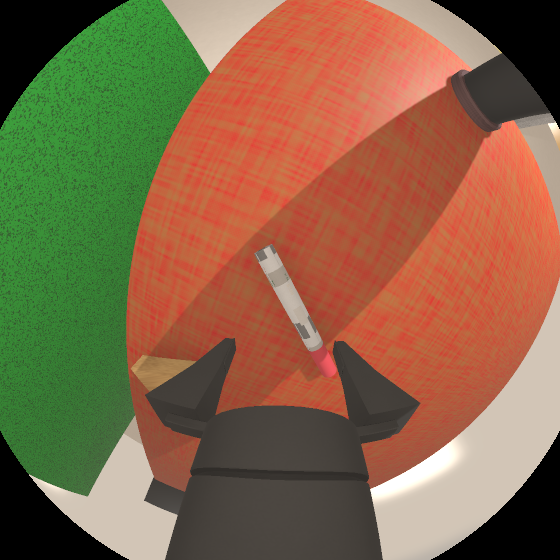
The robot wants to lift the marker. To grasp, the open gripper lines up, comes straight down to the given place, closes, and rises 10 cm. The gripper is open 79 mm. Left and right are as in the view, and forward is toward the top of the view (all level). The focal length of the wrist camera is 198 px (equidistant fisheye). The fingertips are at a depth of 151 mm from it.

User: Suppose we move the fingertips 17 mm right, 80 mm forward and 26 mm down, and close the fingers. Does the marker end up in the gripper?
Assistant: No

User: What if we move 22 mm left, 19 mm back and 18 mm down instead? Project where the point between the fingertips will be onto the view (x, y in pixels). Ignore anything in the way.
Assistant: (260, 350)

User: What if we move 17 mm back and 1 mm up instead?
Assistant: (284, 362)

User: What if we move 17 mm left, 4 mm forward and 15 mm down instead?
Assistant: (265, 331)
